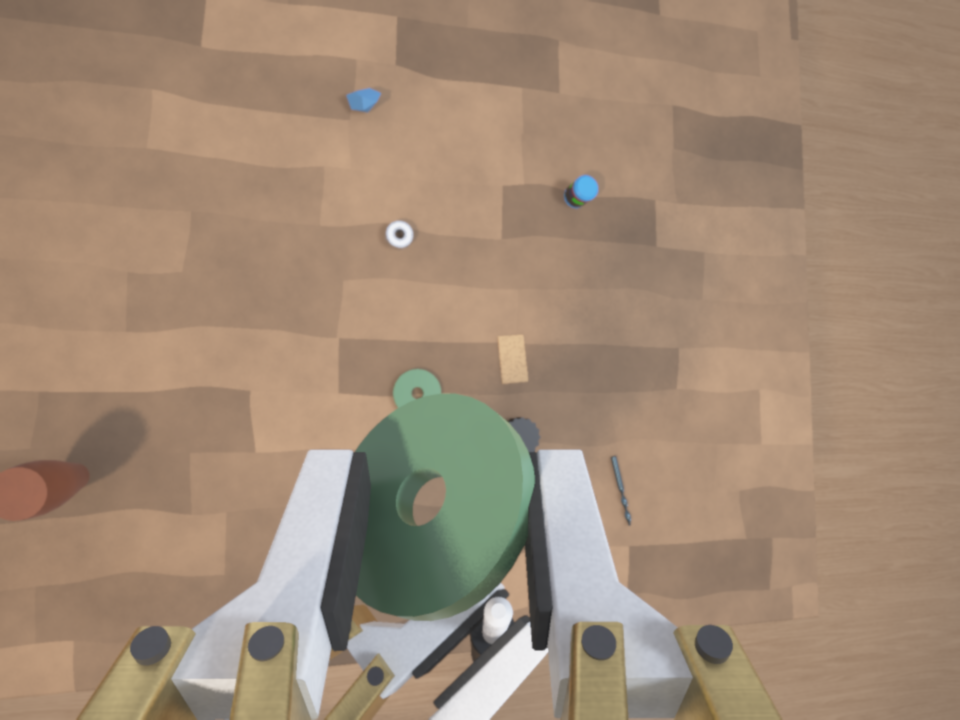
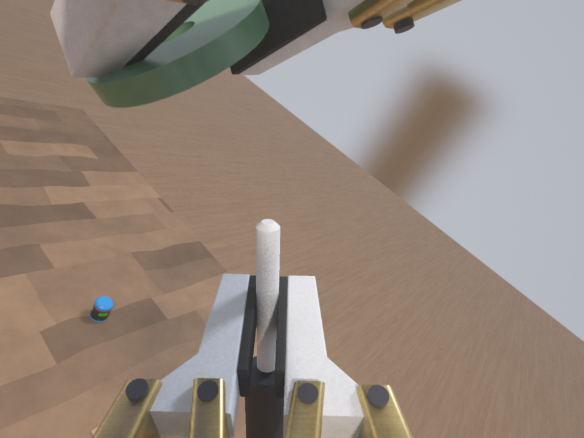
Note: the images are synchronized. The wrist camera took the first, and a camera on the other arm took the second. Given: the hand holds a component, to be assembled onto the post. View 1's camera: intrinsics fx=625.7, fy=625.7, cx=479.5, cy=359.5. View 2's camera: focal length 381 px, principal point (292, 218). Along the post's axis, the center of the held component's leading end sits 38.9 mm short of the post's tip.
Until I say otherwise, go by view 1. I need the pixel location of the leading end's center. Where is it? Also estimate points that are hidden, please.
(436, 504)
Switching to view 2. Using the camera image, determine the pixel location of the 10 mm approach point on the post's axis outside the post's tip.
(268, 184)
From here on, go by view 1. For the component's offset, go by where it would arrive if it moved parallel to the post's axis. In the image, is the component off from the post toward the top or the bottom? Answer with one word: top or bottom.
top
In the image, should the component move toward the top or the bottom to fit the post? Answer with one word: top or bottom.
bottom
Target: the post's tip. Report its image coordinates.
(498, 611)
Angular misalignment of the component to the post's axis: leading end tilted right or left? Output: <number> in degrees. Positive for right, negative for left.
29
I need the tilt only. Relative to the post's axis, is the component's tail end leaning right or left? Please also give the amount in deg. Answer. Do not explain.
29 degrees left
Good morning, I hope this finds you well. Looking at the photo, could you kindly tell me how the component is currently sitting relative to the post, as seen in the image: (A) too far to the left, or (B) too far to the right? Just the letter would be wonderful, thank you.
A
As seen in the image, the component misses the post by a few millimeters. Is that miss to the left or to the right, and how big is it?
To the left, 12.4 mm
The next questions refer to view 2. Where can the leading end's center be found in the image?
(185, 57)
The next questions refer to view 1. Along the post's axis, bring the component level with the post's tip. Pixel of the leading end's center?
(445, 550)
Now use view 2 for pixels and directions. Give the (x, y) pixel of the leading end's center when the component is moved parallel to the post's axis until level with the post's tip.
(197, 220)
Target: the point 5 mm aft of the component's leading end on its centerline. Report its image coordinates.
(173, 34)
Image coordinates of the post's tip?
(267, 221)
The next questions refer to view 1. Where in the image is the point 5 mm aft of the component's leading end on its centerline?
(421, 496)
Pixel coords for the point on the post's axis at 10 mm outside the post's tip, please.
(500, 605)
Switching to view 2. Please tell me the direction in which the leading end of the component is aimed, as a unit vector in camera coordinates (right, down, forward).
[0.32, 0.68, 0.66]
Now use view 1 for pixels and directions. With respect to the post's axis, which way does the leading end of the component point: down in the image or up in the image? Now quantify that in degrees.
2 degrees down
